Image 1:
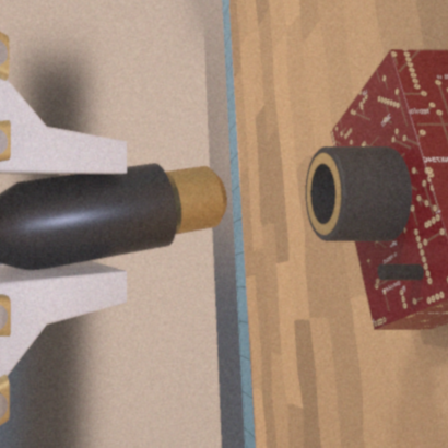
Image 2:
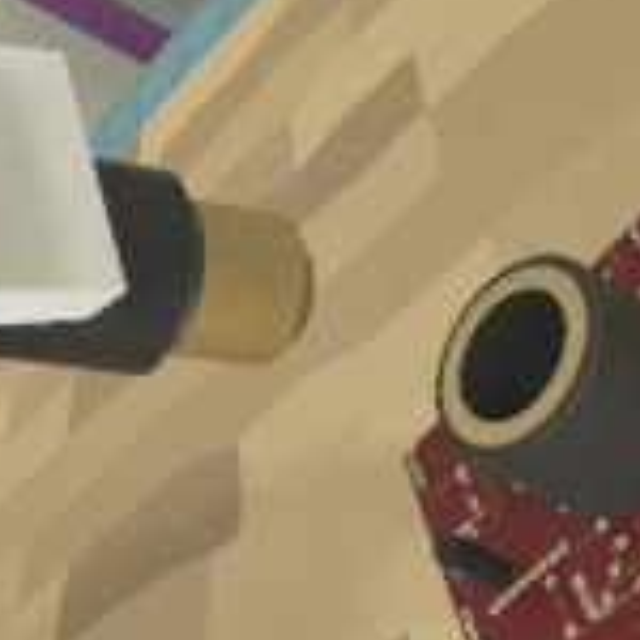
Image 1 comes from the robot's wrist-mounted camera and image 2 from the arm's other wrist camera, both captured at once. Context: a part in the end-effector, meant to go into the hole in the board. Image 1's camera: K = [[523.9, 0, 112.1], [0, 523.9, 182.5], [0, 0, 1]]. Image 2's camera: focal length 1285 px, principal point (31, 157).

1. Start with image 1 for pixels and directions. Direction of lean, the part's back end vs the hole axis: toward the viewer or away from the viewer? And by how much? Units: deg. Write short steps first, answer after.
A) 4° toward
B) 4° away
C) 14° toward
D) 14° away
If it were straight, the part would be seen about 78° from end-on
It's seen about 64° from end-on
Its back end leans 78 - 64 = 14° toward the viewer, so its tip points away from the viewer
So: C

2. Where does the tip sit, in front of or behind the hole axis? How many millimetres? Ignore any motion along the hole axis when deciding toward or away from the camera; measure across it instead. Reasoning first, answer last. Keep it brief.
Image 1: tip at (216, 195), hole at (322, 193)
Image 2: tip at (287, 292), hole at (510, 354)
Let g be the gap along the axis, d the offset away from image 1's camera, and s the offset downward in image 1
s ≈ 0.3 mm
In image 1 it looks 22.6 mm out along the axis: 0.92 g + 0.38 d = 22.6
In image 2 it looks 4.6 mm across the axis (down is positive): -0.76 d + 0.65 s = 4.6
Solving: g = 27.0 mm, d = -5.8 mm
So: in front, 5.8 mm

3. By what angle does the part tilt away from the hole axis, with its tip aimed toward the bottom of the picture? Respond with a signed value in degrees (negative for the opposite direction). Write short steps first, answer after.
Tip at (216, 195)
30 mm back along its center line: (90, 215)
If it were straight, that would be at (85, 195)
The difference has a component of 19.8 px toward the bottom of the picture
At about 4.51 px/mm, that's 19.8 / 4.51 = 4.4 mm
Its back end leans asin(4.4 / 30) = 8° that way, so its tip points toward the top of the picture
So: -8
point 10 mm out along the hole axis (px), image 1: (281, 193)
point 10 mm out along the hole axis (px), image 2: (433, 313)
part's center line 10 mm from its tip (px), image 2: (189, 277)
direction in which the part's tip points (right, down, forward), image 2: [0.95, 0.16, 0.28]
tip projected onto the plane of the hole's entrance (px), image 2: (508, 405)
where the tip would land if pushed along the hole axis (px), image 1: (332, 195)
